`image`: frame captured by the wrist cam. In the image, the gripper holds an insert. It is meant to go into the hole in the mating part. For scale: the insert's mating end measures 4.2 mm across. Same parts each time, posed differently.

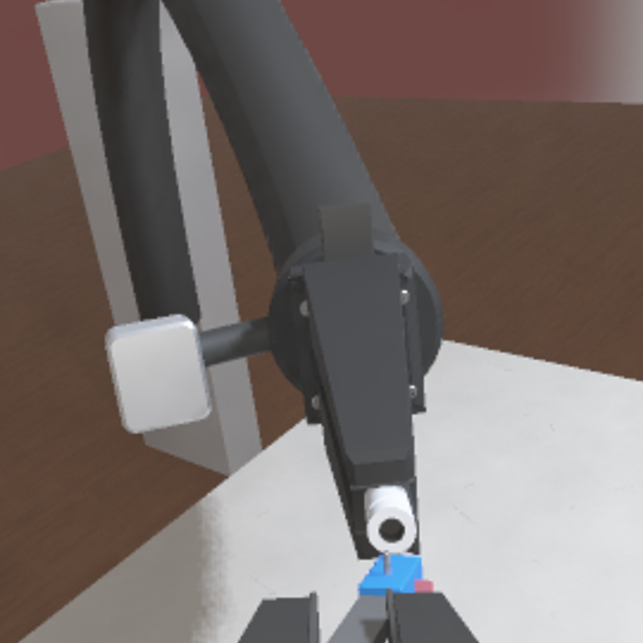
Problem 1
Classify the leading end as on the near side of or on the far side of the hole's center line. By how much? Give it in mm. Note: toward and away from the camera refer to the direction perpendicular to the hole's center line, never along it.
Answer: Far side, 3 mm
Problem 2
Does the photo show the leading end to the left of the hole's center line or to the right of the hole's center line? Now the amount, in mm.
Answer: Right, 1 mm
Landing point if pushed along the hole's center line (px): [401, 541]

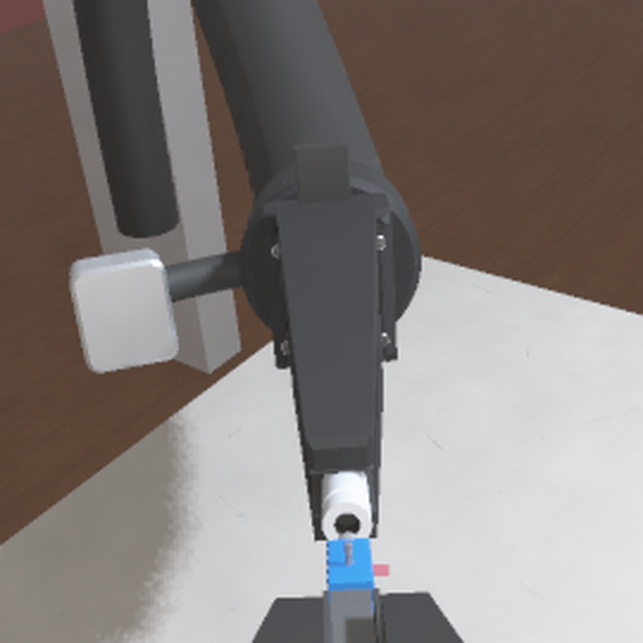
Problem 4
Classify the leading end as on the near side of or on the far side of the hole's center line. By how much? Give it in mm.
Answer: 0 mm
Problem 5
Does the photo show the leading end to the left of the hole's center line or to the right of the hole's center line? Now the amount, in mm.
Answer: 0 mm
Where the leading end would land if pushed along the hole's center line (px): [347, 525]

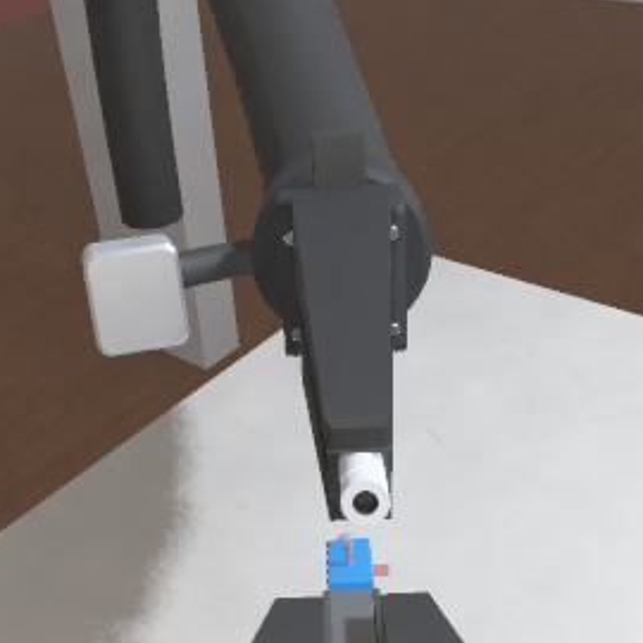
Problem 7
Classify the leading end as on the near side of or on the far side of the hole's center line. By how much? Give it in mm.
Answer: Far side, 3 mm
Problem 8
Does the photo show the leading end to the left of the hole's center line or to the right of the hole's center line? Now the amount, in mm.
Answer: Left, 4 mm
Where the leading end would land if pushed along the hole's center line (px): [347, 519]

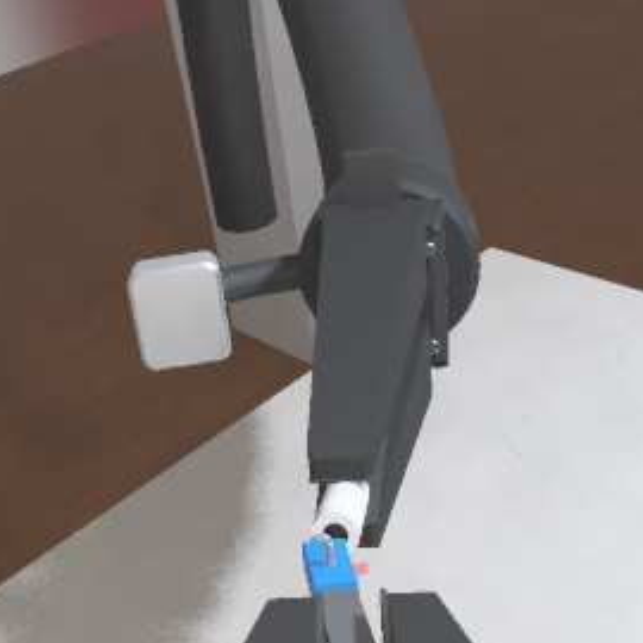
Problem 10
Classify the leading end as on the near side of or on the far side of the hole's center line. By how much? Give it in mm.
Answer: Near side, 3 mm
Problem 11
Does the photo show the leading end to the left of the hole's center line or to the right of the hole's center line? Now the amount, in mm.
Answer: Left, 2 mm
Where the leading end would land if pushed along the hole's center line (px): [328, 518]

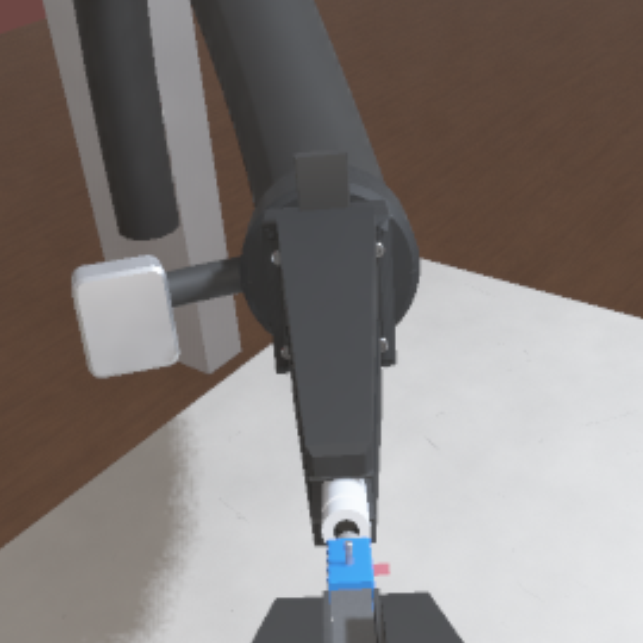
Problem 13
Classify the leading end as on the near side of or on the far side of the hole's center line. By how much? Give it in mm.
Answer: Near side, 3 mm
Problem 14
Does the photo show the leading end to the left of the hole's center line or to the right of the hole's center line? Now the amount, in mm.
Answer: 0 mm
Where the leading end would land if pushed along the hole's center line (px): [347, 518]

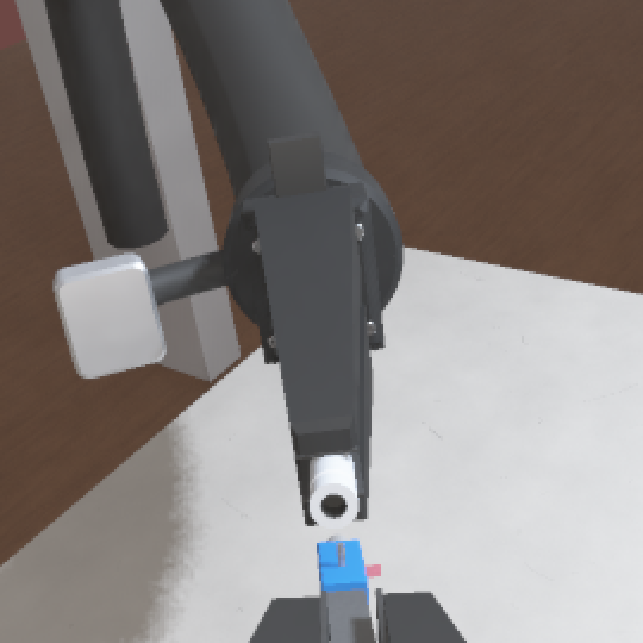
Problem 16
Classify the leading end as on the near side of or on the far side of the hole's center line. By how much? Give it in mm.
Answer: Far side, 4 mm
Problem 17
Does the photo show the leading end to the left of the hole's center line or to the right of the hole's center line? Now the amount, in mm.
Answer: 0 mm
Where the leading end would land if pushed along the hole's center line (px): [336, 524]

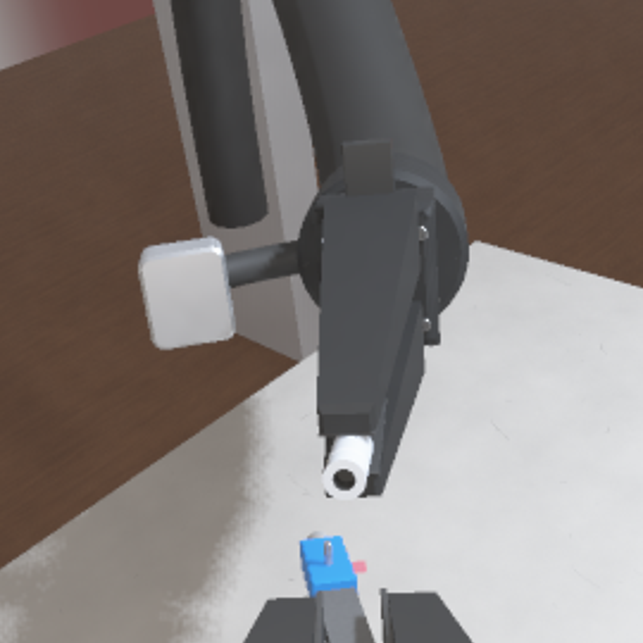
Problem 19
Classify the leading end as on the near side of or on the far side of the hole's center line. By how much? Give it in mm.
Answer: 0 mm
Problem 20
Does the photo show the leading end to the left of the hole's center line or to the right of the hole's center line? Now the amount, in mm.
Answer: Left, 2 mm
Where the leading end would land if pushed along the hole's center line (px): [337, 476]

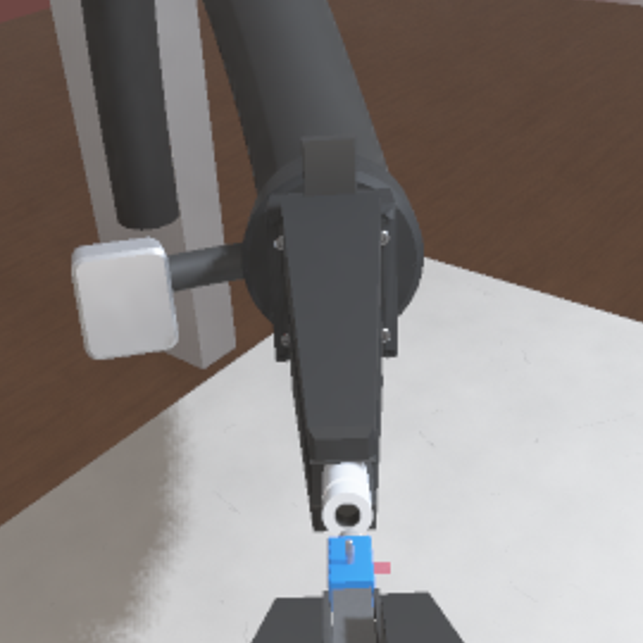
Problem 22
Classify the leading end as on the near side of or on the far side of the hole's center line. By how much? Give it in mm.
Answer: Far side, 1 mm
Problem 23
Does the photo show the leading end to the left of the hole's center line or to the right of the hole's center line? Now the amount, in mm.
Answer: 0 mm
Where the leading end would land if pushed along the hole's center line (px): [348, 521]
